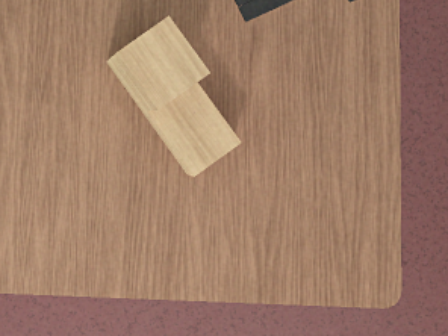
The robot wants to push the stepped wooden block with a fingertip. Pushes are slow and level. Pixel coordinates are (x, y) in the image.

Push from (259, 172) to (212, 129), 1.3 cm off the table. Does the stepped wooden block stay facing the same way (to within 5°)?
Yes.
